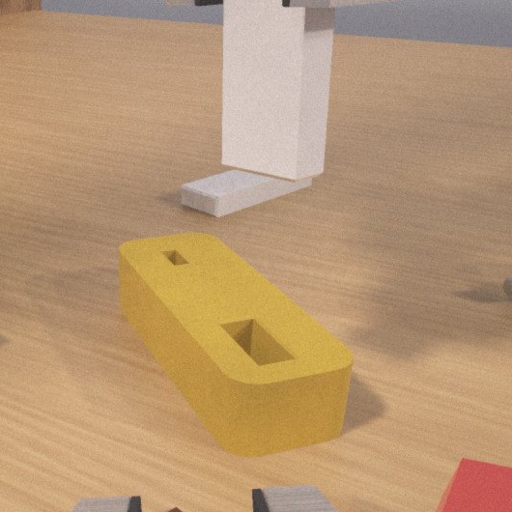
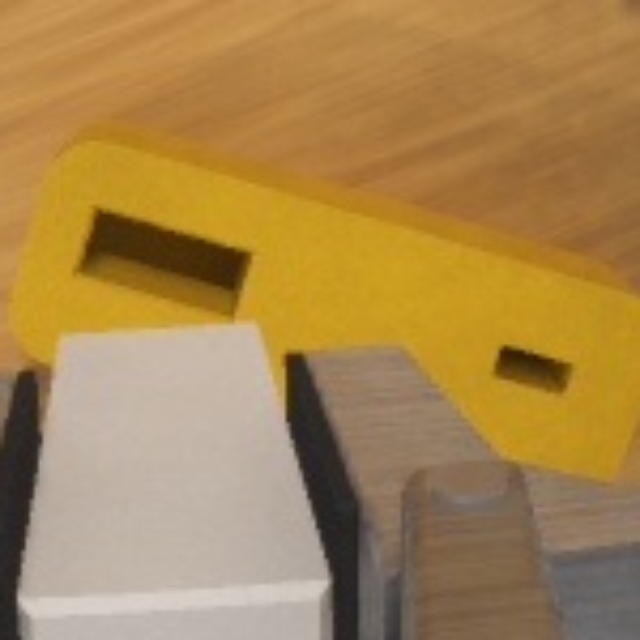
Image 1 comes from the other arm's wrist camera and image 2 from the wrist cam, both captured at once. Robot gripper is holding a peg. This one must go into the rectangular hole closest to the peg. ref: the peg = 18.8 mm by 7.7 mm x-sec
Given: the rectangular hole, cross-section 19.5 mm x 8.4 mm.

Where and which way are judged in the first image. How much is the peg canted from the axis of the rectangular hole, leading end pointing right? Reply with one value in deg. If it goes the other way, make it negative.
3
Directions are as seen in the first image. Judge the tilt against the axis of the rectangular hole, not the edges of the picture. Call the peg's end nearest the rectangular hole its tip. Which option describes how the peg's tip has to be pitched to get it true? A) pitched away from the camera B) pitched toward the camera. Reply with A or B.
A
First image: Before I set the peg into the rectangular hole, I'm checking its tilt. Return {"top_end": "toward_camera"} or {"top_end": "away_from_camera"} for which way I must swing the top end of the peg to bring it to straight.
{"top_end": "toward_camera"}
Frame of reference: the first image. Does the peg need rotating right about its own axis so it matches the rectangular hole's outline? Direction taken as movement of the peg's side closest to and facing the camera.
No
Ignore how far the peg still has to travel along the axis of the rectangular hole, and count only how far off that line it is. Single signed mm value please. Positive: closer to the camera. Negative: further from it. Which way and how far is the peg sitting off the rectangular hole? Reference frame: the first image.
-1.6
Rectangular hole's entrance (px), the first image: (256, 338)
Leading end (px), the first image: (270, 172)
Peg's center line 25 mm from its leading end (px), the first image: (276, 29)
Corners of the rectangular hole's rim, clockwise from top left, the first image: (219, 322), (253, 316), (296, 357), (259, 364)
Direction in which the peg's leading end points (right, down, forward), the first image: [0.04, 0.88, 0.47]
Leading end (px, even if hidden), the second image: (160, 364)
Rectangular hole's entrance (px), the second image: (165, 265)
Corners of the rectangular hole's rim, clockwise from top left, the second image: (96, 209), (253, 255), (233, 320), (77, 274)
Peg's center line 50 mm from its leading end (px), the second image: (174, 599)
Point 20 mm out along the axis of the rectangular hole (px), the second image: (156, 310)
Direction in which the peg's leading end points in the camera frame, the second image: [0.05, -0.15, 0.99]
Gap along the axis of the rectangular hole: 35.4 mm
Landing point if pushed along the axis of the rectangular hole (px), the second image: (174, 274)
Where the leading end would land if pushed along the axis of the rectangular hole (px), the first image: (256, 335)
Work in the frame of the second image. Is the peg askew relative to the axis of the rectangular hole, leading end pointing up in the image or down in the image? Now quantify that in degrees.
0°
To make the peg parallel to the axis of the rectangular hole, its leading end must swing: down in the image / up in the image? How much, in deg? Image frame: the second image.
0°
